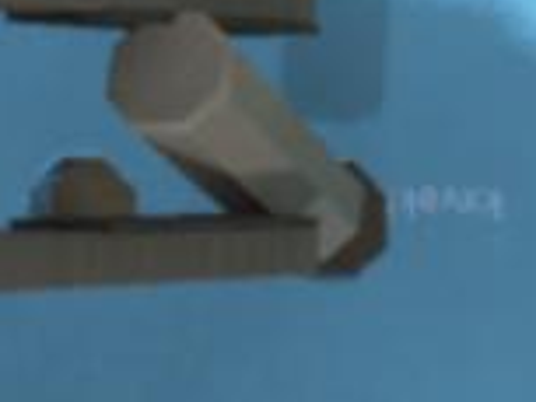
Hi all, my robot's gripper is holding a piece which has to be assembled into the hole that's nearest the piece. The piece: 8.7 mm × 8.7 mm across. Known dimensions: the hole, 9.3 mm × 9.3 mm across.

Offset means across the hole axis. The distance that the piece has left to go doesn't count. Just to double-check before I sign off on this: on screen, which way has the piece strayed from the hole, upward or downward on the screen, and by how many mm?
Upward, 0.8 mm
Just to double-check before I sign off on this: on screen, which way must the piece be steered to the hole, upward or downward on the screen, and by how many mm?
Downward, 0.8 mm
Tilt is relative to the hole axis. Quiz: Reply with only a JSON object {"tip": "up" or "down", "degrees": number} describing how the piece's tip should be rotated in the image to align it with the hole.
{"tip": "up", "degrees": 20.0}
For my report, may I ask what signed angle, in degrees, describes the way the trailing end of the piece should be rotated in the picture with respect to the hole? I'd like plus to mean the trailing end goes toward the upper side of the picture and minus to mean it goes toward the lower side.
-20.0°
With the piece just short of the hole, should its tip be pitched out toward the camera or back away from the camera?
Out toward the camera
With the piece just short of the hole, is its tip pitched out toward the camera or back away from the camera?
Back away from the camera
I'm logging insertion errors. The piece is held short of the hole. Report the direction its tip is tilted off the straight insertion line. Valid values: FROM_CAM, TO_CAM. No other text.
FROM_CAM
